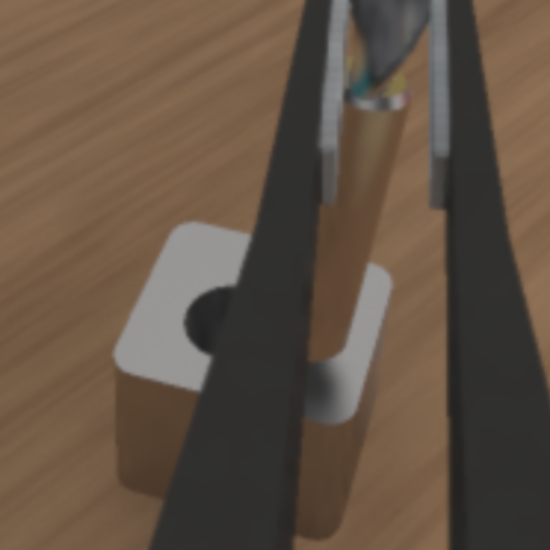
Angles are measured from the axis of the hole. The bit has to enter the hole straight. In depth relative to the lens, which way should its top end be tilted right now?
Toward the lens
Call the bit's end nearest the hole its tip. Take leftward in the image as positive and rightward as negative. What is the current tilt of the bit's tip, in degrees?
7°
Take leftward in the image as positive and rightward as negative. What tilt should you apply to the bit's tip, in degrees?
-7°
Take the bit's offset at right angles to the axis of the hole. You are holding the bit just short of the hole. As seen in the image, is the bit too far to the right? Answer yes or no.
Yes
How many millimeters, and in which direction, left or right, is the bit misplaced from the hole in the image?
10.7 mm, right
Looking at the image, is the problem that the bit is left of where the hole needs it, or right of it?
It's right of it.
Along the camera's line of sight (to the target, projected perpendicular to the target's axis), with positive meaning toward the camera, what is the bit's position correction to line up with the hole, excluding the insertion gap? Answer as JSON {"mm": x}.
{"mm": -6.3}
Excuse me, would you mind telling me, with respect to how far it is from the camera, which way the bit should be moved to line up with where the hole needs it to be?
Farther from the camera
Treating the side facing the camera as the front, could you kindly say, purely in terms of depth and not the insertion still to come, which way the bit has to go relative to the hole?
Toward the back
